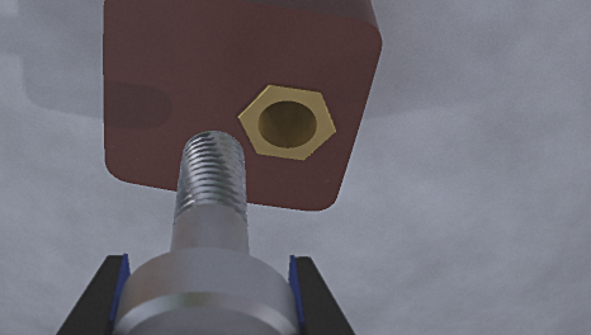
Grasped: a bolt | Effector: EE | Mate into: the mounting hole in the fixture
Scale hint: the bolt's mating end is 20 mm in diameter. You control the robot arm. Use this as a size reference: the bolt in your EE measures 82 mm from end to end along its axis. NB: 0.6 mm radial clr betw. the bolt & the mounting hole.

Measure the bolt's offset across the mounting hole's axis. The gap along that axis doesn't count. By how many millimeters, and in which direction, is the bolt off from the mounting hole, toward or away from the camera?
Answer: 3.4 mm toward the camera
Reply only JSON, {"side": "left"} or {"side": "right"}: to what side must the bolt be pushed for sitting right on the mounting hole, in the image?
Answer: {"side": "right"}
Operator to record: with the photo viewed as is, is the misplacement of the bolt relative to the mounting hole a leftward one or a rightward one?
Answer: Leftward
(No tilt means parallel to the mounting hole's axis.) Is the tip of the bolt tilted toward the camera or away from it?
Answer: away
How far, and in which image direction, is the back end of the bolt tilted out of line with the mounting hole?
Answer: 5.7° to the right
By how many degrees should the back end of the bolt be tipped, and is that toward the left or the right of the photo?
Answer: 5.7°, toward the left.
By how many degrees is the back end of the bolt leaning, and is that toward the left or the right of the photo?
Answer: 5.7°, toward the right.
